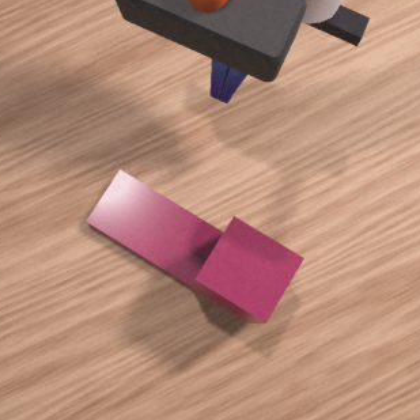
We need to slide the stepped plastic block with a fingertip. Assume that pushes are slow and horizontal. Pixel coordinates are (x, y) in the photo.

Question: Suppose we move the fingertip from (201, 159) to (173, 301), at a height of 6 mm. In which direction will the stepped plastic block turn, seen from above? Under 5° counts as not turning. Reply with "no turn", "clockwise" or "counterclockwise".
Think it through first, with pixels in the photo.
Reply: In the photo, it goes mostly down.
The center of mass is at (222, 263). Projected to the push's height, it's at (219, 267).
The push's line passes left of the center of mass.
Pushing down, left of the center of mass, turns it counterclockwise.
Answer: counterclockwise
